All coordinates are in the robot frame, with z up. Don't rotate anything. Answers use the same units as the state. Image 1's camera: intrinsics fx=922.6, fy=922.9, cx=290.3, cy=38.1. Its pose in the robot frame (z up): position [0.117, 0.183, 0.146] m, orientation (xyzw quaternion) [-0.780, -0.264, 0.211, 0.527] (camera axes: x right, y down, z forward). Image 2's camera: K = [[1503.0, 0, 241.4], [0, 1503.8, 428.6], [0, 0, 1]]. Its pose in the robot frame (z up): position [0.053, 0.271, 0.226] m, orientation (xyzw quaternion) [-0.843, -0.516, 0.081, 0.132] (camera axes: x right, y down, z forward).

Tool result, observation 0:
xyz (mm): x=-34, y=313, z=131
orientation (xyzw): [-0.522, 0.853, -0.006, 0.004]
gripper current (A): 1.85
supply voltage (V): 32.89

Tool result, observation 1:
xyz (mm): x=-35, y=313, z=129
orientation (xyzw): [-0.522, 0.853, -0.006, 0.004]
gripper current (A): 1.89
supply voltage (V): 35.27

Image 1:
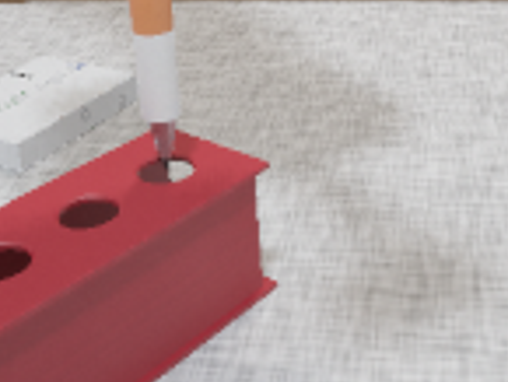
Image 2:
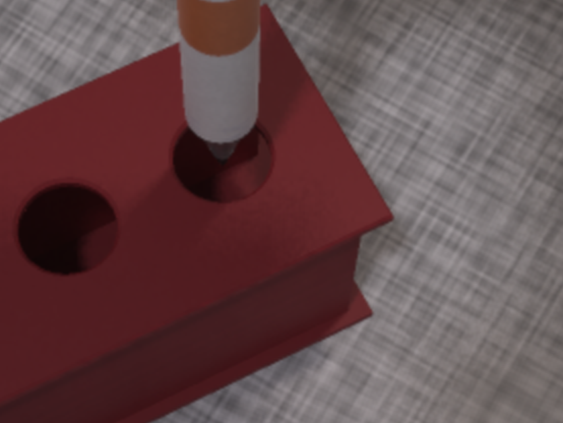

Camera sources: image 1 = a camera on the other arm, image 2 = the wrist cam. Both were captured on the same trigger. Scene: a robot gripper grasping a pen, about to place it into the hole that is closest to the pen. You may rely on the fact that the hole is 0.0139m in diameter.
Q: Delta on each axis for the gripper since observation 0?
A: x=-1, y=0, z=-2

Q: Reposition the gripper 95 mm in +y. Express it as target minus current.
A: x=0, y=95, z=0

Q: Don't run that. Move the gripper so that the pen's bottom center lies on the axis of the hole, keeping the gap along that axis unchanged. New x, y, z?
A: x=-36, y=313, z=129
